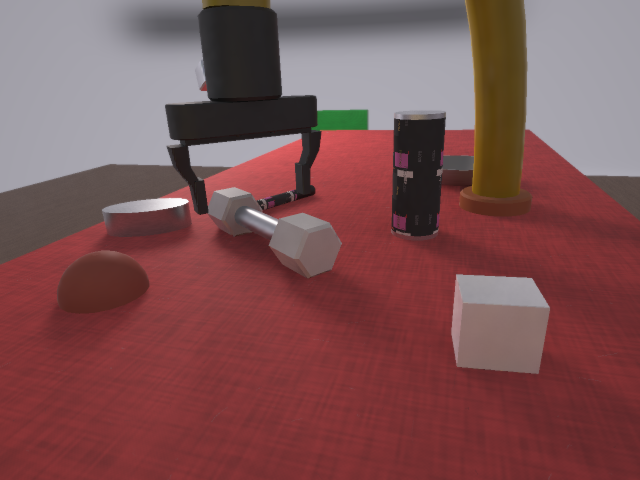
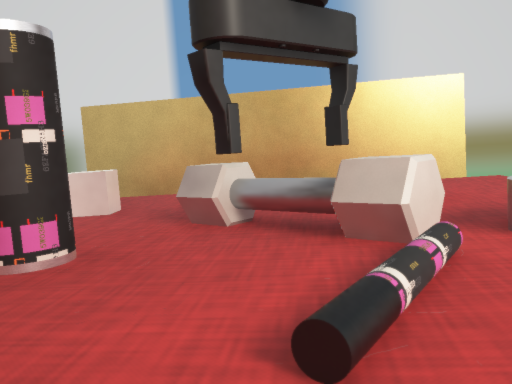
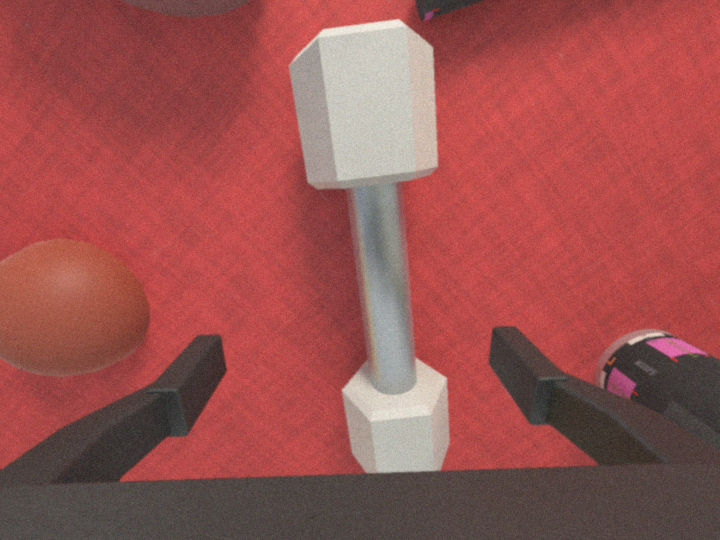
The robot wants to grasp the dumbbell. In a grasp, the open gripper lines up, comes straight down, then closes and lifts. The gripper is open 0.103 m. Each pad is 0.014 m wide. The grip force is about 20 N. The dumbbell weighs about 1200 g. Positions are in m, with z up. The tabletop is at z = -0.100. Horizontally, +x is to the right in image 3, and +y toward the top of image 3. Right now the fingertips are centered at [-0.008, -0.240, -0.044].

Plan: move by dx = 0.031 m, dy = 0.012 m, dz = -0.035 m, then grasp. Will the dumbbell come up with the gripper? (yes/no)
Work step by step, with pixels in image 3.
Open fingertips: [313, 291] and [526, 285]
Their height above the table: 0.021 m
Way in: clear.
The fingers overlap it by 0.015 m from their tips.
Width at the pads: 0.023 m
Once gripped, the pads press on it head-on.
Weight: about 1200 g
Center of mass: [384, 290], 0.001 m horizontally from the middle of where it's gripped
The pads can hold that.
Answer: yes

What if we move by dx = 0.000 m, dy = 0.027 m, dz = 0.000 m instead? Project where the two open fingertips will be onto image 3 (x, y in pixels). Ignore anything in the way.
[214, 287] and [499, 279]

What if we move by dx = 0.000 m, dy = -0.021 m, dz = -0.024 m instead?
[249, 363] and [463, 357]
